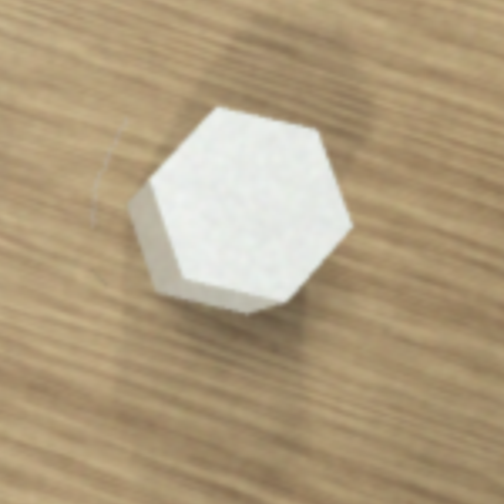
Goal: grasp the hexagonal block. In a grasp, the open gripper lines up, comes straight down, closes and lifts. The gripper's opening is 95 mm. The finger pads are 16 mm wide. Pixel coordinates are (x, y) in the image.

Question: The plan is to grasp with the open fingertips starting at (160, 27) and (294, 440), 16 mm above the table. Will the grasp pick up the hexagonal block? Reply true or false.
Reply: true
